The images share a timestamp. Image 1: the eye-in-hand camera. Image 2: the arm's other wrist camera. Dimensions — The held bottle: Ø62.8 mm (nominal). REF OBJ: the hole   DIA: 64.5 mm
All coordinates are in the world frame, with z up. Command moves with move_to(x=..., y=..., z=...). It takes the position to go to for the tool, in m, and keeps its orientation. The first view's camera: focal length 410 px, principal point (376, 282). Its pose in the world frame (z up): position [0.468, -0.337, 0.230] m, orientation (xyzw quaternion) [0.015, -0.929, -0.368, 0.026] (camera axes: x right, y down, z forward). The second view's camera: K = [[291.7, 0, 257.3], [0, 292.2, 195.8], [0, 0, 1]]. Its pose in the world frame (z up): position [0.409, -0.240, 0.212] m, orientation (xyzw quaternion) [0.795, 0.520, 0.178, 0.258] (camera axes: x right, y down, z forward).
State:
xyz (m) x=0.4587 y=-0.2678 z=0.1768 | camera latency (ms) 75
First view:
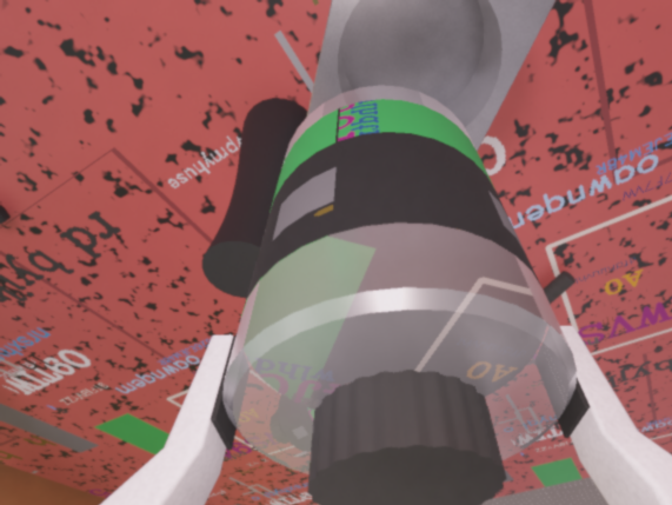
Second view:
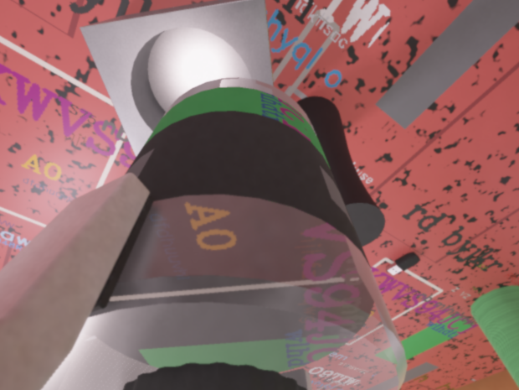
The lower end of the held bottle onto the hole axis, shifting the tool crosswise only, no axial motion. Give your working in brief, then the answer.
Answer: Now at x=0.4587 y=-0.2678 z=0.1768
Move by x=-0.0166 y=-0.0205 z=0.0000
x: 0.4587 - 0.0166 = 0.4421
y: -0.2678 - 0.0205 = -0.2883
z: 0.1768 + 0.0000 = 0.1768
Answer: move_to(x=0.4421, y=-0.2883, z=0.1768)
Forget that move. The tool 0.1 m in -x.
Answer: move_to(x=0.3587, y=-0.2678, z=0.1768)
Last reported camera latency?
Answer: 75 ms
